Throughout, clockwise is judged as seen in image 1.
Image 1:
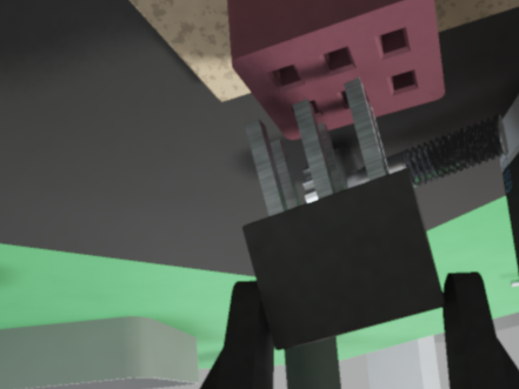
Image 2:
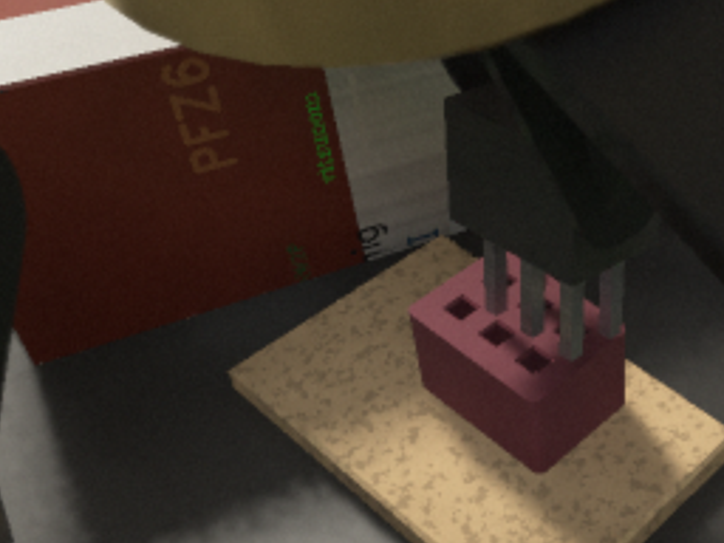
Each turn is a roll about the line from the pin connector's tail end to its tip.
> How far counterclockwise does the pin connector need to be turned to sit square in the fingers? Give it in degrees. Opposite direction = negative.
-13
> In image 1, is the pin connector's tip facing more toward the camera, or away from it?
away
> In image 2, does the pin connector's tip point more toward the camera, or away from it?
away
